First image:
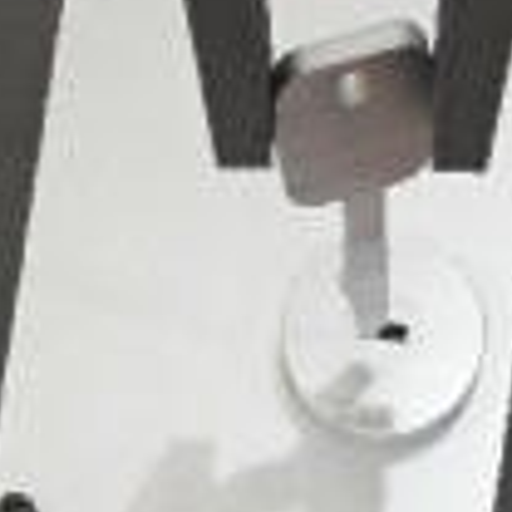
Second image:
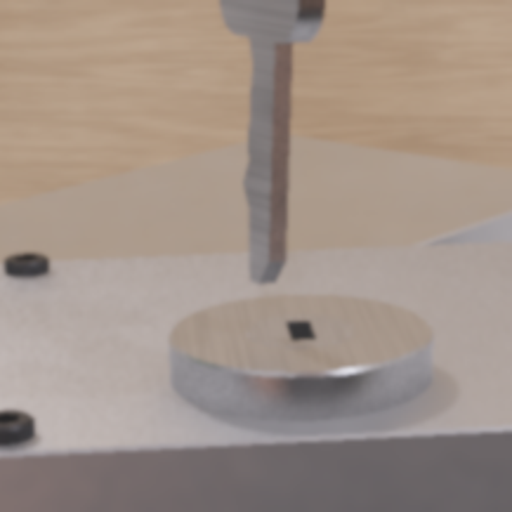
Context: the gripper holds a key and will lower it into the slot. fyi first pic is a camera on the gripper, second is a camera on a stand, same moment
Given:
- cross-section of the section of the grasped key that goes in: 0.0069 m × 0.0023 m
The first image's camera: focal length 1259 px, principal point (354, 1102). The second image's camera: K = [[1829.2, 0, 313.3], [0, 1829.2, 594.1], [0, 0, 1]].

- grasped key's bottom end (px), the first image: (365, 333)
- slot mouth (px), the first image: (382, 330)
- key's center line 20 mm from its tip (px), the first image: (359, 228)
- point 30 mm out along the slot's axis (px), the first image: (390, 183)
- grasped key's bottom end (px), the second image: (262, 281)
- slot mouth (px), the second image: (300, 330)
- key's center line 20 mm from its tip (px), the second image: (267, 105)
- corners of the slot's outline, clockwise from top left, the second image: (285, 321), (309, 320), (316, 339), (291, 341)
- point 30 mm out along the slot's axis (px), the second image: (295, 68)
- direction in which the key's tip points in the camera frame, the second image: [-0.04, 0.93, 0.36]
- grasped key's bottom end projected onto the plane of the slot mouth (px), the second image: (263, 327)
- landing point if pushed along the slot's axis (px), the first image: (364, 355)
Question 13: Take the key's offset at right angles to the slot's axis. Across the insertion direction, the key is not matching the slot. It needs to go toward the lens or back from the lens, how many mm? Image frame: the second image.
Toward the lens, 2 mm.
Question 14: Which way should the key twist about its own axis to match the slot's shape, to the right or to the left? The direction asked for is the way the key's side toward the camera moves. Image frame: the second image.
left
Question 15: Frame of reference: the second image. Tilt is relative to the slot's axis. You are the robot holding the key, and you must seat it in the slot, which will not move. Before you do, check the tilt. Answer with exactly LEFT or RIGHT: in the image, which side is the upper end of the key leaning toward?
RIGHT
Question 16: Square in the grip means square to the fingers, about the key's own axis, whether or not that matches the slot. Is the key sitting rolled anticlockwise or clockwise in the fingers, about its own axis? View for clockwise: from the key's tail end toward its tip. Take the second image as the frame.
anticlockwise
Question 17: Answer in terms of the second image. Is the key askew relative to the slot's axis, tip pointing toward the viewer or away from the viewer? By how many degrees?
toward, 4.1 deg
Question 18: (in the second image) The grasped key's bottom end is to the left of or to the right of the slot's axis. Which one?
left
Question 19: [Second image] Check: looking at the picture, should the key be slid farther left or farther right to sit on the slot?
Farther right
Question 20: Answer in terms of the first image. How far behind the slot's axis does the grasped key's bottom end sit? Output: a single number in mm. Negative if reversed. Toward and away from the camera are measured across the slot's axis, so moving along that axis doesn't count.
-4
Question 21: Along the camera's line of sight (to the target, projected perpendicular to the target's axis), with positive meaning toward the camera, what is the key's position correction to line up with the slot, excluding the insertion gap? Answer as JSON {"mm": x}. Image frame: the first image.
{"mm": -4}
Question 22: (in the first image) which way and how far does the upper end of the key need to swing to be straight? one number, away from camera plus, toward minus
-3.8°
